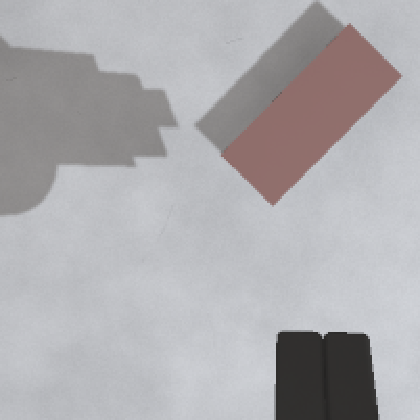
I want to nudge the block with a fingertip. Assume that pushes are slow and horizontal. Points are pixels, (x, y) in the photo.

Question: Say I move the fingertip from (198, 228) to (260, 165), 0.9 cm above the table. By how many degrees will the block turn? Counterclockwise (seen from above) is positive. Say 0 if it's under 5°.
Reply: 0
